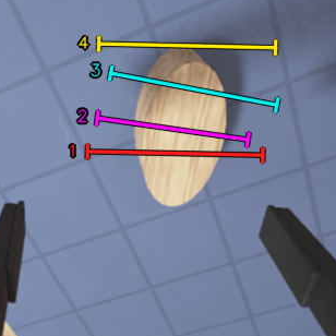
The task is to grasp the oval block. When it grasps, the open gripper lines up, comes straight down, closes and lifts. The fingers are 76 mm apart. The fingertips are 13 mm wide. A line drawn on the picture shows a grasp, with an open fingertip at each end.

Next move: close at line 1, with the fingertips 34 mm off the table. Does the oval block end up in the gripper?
No.
